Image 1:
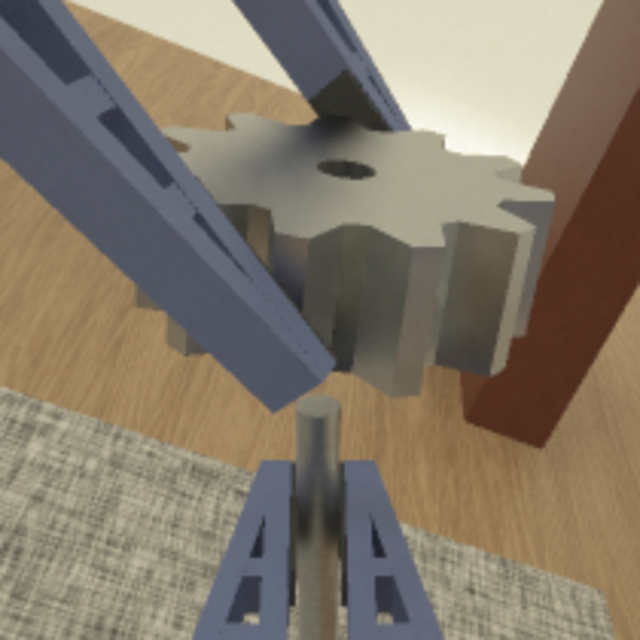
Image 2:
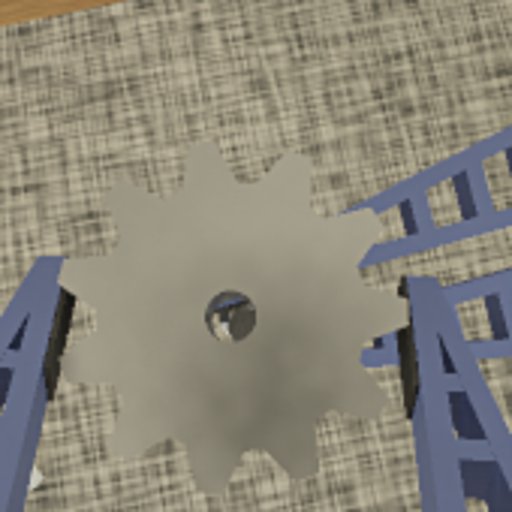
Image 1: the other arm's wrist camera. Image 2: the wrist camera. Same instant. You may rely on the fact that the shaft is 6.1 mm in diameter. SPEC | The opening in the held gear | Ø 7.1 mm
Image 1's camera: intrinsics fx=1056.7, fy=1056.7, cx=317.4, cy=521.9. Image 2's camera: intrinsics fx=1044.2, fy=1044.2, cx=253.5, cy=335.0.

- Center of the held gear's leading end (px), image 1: [331, 304]
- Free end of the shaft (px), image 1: [317, 405]
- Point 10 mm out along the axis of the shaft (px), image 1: [317, 336]
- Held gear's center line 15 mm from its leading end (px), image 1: [344, 185]
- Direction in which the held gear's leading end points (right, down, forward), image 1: [-0.10, 0.82, 0.57]
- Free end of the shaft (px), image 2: [245, 326]
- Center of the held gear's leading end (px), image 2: [235, 322]
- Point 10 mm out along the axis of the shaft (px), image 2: [246, 329]
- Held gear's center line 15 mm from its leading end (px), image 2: [231, 317]
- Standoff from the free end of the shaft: 1.38 cm
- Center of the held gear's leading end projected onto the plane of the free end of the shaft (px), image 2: [235, 318]
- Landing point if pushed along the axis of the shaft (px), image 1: [330, 400]

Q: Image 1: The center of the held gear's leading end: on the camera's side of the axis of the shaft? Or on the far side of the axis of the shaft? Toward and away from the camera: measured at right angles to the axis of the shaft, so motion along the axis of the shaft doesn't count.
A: Far side

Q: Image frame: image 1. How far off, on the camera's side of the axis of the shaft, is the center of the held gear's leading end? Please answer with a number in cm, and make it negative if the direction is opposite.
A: -0.13

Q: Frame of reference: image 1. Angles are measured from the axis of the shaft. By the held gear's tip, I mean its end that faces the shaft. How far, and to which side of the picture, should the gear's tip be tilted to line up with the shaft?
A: 6° to the right
